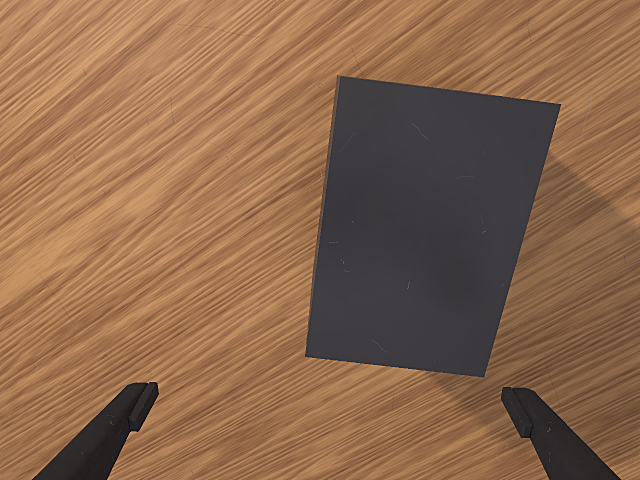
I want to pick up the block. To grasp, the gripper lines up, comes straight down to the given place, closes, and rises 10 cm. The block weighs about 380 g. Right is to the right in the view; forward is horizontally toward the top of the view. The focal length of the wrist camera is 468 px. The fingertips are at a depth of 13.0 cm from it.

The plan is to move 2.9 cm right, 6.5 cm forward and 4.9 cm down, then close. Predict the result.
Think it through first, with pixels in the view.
Open fingertips: (273, 129) and (564, 130)
Their height above the table: 5.4 cm
Way in: clear.
The fingers overlap it by 2.1 cm from their tips.
Width at the pads: 6.1 cm
Once gripped, the pads press on it about 5° from head-on.
Weight: about 380 g
Center of mass: (402, 209), 3.2 cm horizontally from the middle of where it's gripped
The pads can hold that.
Answer: It's held firmly, and lifts cleanly.
